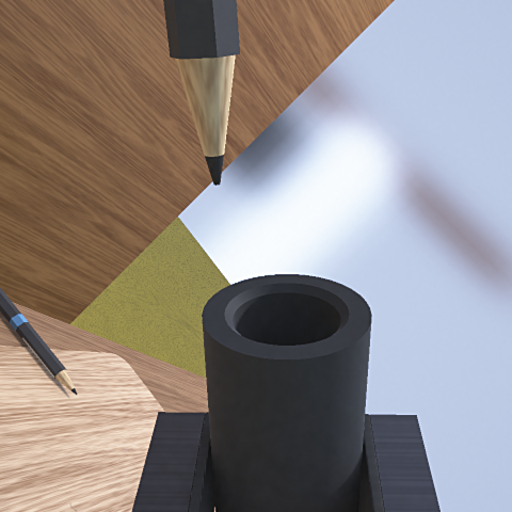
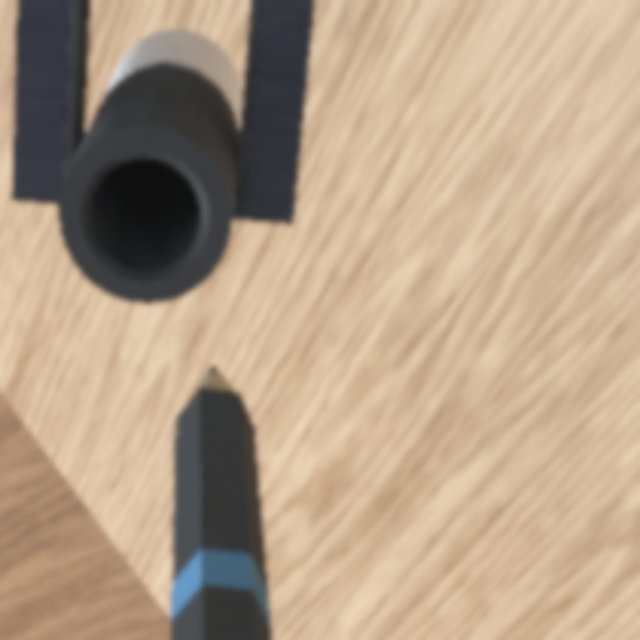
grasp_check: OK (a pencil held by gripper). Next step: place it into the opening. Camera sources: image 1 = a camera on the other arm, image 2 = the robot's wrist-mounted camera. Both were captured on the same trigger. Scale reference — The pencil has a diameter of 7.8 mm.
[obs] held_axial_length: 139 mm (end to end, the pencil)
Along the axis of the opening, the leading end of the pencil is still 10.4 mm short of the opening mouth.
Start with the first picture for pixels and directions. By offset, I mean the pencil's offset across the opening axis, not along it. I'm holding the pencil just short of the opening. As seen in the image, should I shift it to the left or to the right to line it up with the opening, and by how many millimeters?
To the right, 8 mm

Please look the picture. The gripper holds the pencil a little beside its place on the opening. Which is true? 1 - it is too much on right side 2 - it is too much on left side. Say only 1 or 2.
2

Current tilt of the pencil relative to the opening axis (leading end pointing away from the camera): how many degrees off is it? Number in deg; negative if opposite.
-2.2

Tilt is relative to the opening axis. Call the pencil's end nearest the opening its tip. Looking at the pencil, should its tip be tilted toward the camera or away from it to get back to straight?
away

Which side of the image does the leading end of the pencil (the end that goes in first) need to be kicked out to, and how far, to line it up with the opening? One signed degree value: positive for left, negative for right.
2.4°

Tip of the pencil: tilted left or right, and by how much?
Right by 2.4°

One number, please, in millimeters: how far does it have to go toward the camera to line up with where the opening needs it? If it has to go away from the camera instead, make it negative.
+13 mm
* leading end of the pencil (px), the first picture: (217, 184)
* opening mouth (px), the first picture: (286, 311)
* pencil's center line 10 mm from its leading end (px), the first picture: (208, 98)
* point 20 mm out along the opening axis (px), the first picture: (286, 127)
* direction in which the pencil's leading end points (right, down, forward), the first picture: [0.05, 0.91, 0.40]
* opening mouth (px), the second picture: (145, 217)
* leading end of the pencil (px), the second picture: (213, 369)
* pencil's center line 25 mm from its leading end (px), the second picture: (216, 465)
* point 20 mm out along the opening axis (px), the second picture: (131, 268)
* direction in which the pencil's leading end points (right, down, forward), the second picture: [-0.01, -0.54, 0.84]
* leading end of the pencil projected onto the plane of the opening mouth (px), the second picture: (216, 338)
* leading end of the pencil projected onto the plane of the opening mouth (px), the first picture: (221, 262)
